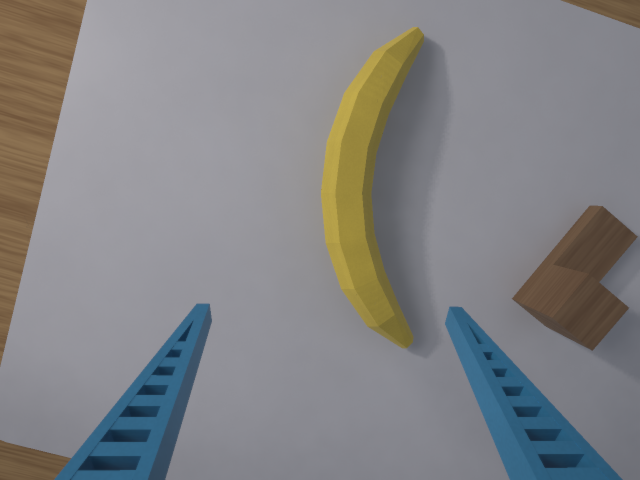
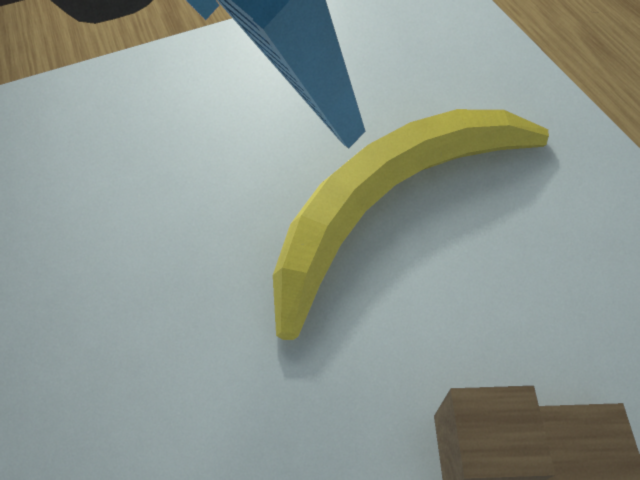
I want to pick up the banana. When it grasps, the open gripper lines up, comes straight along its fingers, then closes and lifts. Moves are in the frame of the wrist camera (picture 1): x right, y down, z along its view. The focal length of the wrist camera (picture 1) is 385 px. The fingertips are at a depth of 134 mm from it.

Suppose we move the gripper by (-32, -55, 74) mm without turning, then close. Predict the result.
A finger hits the banana on the way in.

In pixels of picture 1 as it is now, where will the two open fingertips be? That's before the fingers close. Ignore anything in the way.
(189, 183) and (342, 187)

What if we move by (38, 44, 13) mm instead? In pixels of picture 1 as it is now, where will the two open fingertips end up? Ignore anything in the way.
(321, 422) and (534, 422)

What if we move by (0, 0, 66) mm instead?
(247, 288) and (405, 290)
